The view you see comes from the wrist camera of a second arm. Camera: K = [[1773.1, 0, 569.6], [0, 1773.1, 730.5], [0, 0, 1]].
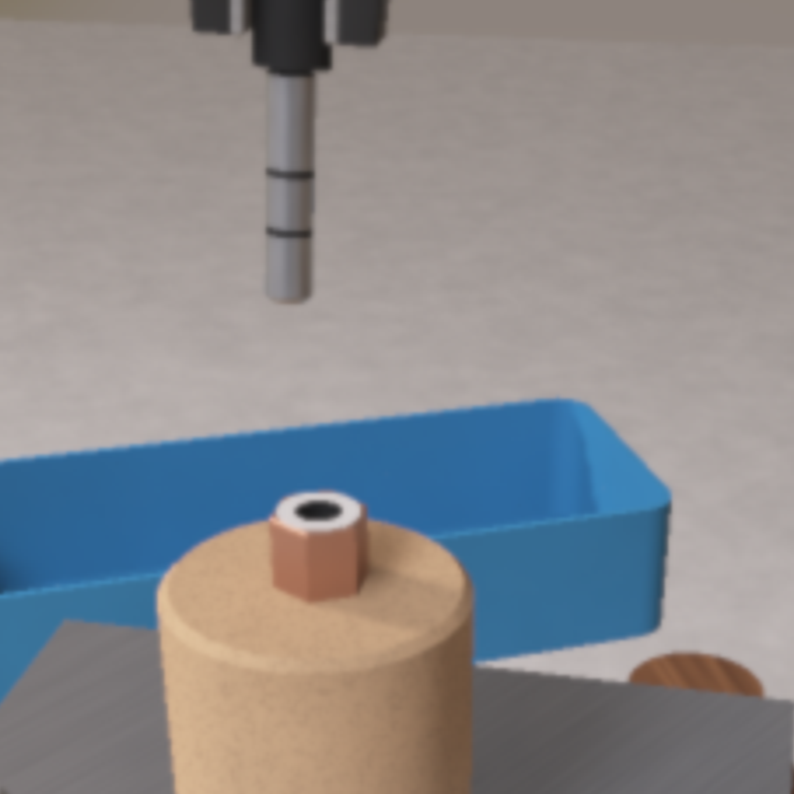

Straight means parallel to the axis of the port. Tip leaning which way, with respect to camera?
Toward the camera.

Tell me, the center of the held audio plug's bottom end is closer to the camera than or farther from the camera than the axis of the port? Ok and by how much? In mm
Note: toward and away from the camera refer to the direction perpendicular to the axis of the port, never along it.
Farther, 1.0 mm

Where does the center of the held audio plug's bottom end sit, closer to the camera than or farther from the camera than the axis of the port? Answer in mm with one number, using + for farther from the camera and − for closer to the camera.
1.0

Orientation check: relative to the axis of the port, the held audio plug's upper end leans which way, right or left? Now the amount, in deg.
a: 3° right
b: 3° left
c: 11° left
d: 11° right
a

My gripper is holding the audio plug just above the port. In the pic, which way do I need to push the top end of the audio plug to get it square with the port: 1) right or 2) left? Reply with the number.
2

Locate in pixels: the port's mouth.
(318, 511)

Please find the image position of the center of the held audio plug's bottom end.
(288, 300)

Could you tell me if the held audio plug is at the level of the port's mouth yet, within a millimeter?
No

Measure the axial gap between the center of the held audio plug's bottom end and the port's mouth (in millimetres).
31.1 mm

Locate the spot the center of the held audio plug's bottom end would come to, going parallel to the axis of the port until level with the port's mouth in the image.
(298, 508)

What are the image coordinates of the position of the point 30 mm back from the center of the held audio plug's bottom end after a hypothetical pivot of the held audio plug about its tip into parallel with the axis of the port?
(277, 70)
